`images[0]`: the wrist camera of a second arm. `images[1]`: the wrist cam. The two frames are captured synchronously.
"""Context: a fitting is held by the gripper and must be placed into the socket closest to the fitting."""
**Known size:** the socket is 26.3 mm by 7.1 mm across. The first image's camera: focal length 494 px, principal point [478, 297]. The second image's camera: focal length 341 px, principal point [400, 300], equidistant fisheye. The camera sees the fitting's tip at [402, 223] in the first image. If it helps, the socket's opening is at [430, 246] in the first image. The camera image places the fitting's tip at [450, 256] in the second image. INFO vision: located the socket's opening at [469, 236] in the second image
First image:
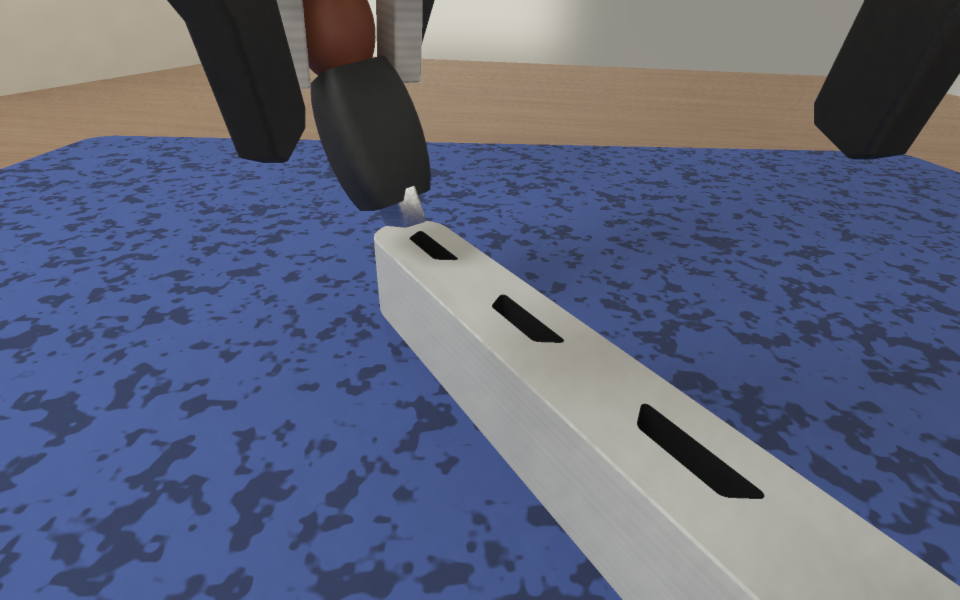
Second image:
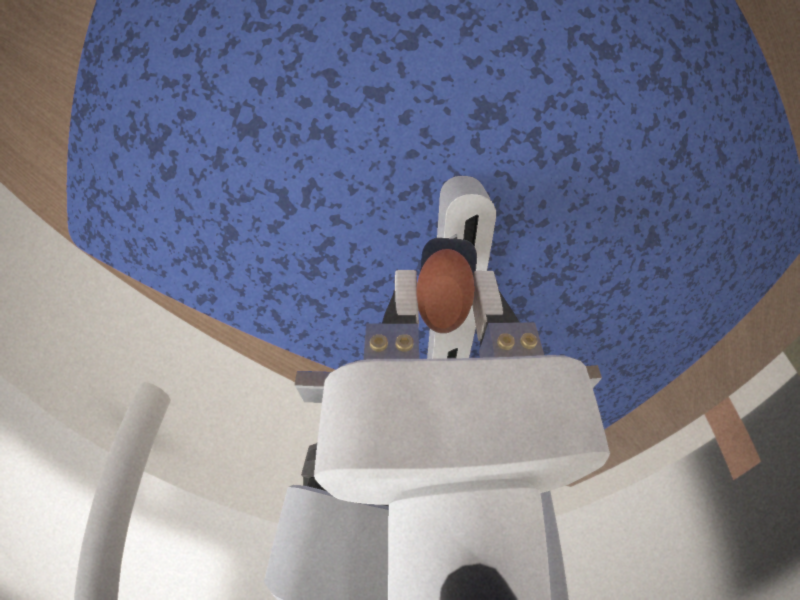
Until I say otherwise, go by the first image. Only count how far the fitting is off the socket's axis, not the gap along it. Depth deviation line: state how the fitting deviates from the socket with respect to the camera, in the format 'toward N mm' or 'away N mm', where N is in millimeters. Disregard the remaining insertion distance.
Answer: toward 10 mm

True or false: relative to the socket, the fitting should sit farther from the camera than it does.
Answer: True

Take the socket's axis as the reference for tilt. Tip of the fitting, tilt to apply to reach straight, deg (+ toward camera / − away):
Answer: -13°

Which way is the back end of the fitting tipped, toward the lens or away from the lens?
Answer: Away from the lens

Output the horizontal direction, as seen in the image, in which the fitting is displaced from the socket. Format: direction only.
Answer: left

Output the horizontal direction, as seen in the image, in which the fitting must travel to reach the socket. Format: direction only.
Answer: right
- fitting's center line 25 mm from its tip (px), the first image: [372, 140]
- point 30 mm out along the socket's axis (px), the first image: [427, 155]
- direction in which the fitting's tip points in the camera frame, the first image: [0.29, 0.90, 0.34]
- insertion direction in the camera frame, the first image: [-0.02, 0.86, 0.51]
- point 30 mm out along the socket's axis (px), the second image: [480, 267]
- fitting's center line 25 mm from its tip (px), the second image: [448, 269]
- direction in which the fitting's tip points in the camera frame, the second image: [0.17, -0.36, 0.92]
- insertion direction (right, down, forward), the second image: [0.00, -0.64, 0.77]
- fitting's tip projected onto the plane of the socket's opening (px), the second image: [447, 244]
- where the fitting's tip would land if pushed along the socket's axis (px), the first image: [405, 260]
